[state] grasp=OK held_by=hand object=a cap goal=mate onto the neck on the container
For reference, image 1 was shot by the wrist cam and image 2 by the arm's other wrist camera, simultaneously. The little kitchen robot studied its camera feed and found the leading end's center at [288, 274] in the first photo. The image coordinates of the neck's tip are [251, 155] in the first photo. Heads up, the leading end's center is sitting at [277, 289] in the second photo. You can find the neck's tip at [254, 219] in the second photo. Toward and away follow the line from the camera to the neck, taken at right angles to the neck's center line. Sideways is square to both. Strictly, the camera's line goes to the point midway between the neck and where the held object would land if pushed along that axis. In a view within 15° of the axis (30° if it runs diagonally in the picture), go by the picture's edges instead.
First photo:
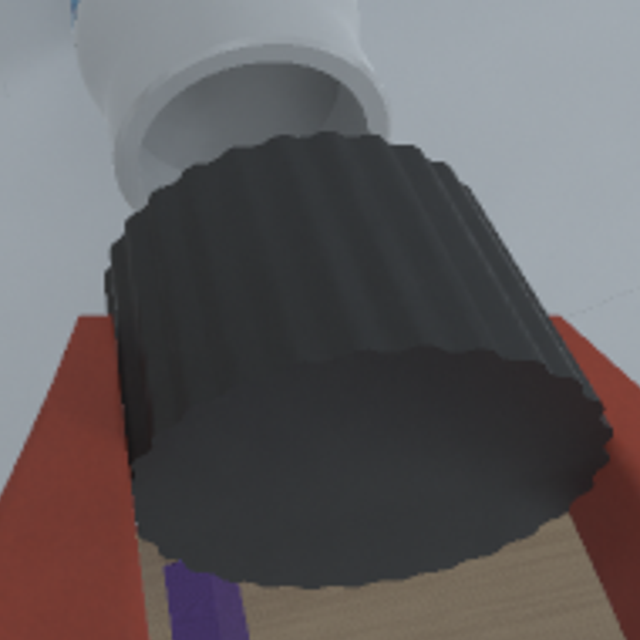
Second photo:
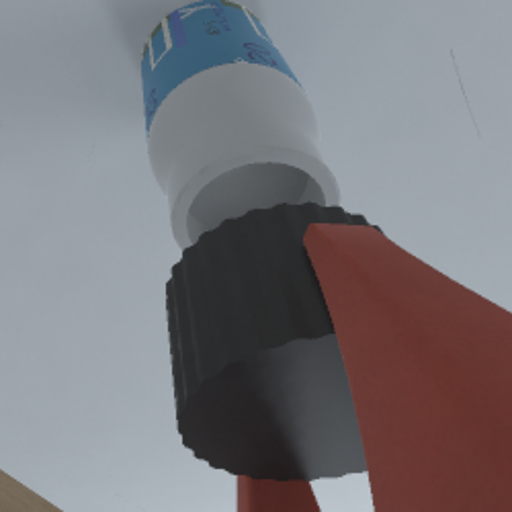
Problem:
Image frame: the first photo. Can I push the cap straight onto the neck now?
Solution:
Yes. It's lined up and straight, so slide it straight on.
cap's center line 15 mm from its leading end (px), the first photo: [319, 371]
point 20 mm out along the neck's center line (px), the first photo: [283, 251]
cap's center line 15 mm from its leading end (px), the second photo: [296, 348]
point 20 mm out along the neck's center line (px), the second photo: [273, 277]
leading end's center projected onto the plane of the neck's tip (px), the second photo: [254, 218]
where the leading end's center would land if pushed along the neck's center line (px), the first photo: [250, 156]
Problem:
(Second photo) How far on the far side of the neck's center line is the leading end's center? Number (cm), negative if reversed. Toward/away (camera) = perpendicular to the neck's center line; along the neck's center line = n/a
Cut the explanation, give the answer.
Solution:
-0.03
